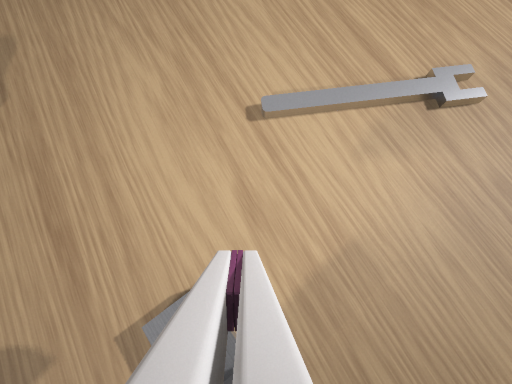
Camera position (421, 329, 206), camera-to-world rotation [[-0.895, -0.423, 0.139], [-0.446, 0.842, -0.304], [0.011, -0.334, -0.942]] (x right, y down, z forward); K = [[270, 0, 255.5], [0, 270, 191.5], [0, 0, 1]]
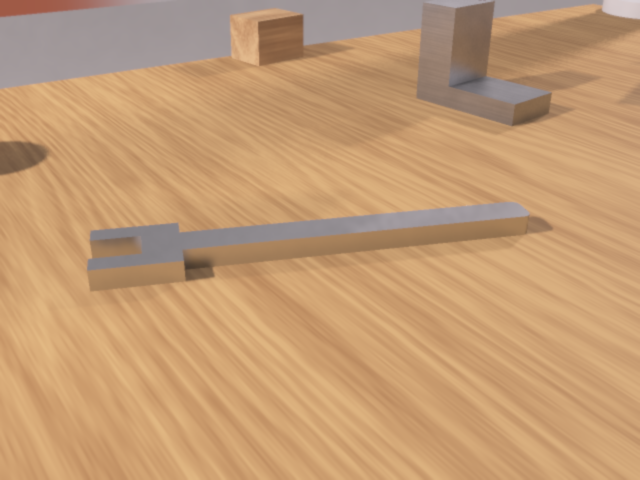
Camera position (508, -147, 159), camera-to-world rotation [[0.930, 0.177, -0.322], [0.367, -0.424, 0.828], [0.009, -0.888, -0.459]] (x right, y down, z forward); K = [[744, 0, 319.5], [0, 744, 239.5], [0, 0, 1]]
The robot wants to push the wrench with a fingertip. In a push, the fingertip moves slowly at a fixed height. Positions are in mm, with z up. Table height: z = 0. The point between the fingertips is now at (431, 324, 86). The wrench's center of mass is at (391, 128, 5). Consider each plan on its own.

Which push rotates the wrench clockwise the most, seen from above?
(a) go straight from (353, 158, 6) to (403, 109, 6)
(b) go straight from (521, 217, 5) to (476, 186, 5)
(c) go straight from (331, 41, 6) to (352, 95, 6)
(c)
